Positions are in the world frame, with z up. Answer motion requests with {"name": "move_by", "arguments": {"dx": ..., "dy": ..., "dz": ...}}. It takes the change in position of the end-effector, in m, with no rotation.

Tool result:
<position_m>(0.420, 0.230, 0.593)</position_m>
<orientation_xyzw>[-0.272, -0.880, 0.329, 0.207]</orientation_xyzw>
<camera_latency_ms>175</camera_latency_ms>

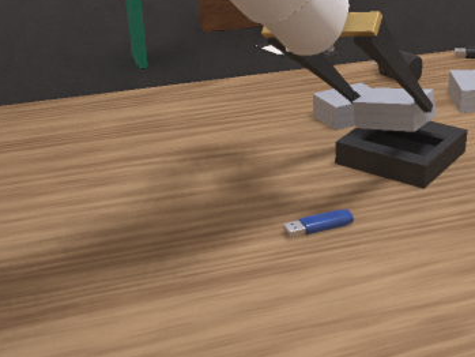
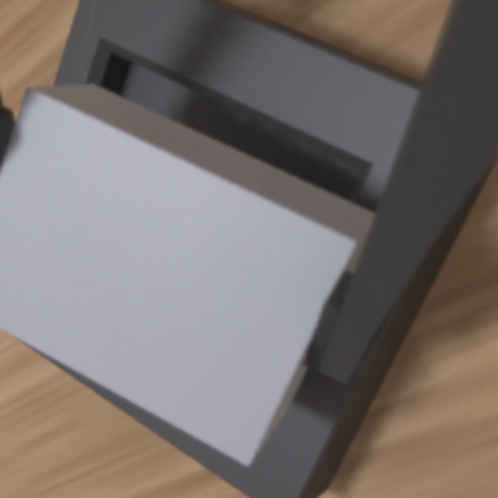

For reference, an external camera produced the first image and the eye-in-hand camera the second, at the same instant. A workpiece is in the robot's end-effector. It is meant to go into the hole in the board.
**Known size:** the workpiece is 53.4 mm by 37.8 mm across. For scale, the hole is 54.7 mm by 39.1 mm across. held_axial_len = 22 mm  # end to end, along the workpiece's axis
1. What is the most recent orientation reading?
[-0.272, -0.880, 0.329, 0.207]
